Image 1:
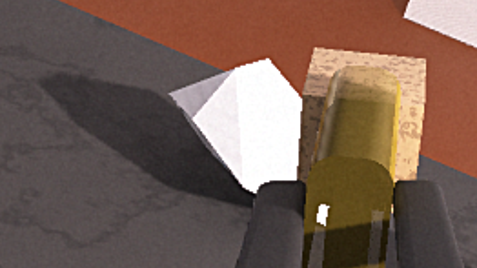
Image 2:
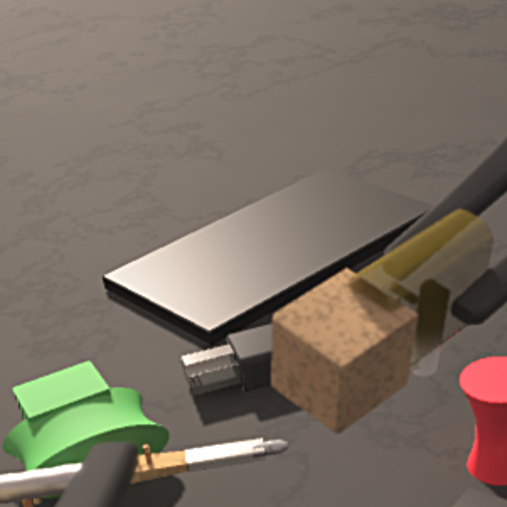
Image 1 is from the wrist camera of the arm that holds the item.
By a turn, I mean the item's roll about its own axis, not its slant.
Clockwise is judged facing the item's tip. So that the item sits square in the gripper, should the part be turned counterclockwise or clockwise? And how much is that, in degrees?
5° clockwise
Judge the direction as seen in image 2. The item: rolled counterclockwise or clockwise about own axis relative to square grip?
Counterclockwise
